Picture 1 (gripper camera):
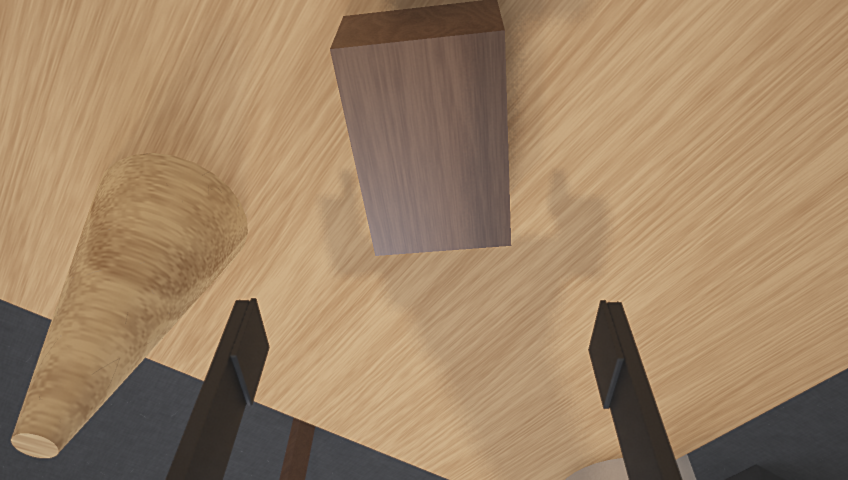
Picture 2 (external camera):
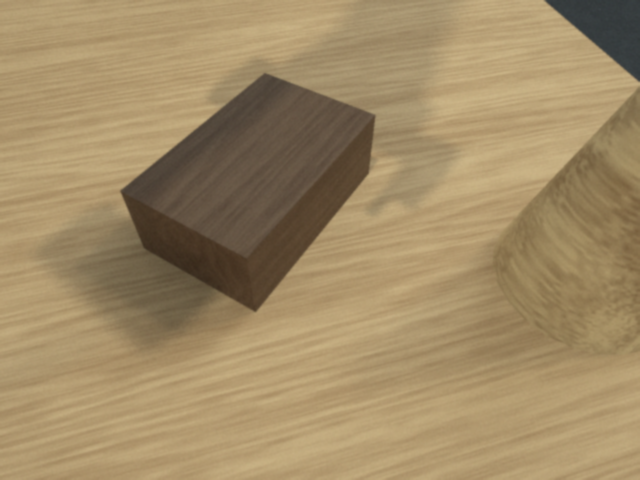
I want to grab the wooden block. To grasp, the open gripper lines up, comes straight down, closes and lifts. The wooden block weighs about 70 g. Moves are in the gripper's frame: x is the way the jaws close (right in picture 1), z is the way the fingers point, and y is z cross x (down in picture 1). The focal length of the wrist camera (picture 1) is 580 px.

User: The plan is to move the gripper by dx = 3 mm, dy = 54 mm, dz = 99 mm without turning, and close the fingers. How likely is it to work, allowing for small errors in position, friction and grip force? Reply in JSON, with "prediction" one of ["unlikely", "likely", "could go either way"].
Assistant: {"prediction": "unlikely"}

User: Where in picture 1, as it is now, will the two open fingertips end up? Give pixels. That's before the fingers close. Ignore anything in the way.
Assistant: (353, 236) and (529, 237)
